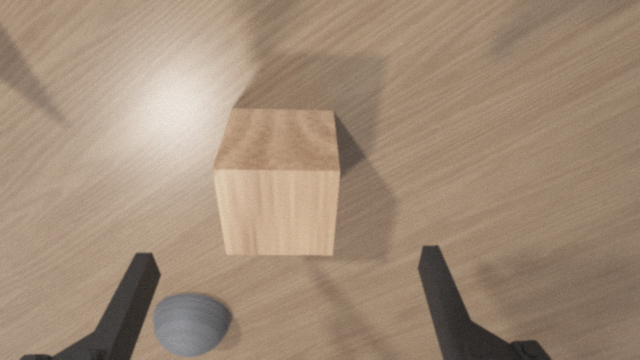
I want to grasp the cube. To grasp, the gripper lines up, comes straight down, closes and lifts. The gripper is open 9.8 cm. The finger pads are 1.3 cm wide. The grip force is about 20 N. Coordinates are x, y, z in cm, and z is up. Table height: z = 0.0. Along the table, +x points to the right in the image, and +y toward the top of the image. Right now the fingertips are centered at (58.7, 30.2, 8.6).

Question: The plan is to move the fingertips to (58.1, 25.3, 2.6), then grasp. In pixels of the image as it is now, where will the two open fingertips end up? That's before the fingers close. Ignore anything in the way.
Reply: (200, 237) and (372, 233)

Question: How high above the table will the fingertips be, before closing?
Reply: 2.6 cm

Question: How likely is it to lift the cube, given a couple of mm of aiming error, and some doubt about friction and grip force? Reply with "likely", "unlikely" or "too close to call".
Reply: unlikely

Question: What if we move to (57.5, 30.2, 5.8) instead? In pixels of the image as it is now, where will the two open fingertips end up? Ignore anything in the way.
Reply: (147, 212) and (377, 207)

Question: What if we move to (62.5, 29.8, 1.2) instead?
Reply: (274, 157) and (458, 153)

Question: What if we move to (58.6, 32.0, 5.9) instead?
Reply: (164, 181) and (410, 175)

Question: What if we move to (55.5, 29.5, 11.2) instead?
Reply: (39, 342) and (338, 334)
